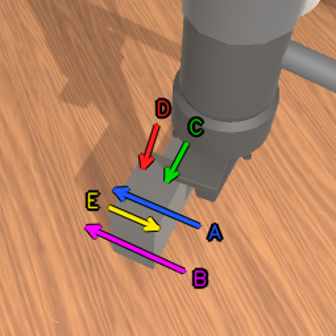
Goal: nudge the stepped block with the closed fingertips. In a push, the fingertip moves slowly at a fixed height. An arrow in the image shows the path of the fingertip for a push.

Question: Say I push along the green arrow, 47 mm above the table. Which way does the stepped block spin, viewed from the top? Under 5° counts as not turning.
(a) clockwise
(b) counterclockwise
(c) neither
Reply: c
